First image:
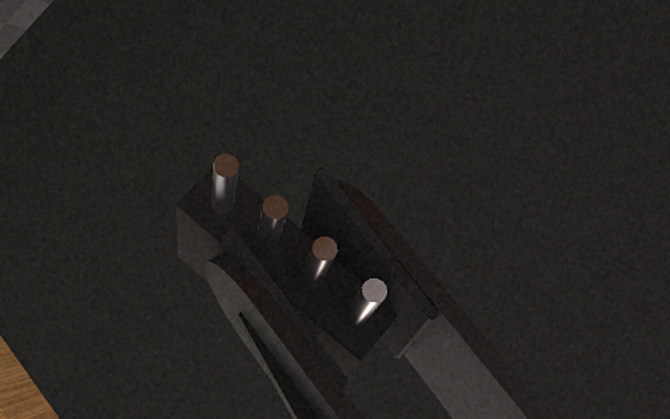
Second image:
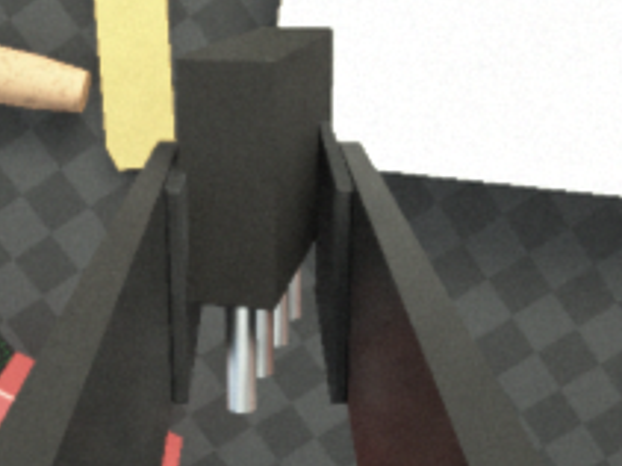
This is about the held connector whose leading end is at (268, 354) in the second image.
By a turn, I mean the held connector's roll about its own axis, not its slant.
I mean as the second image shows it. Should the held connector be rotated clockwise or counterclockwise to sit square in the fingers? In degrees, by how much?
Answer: Counterclockwise, 14°
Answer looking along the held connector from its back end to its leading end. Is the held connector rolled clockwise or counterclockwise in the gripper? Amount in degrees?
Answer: Clockwise, 14°
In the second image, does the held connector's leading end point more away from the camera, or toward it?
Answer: Away
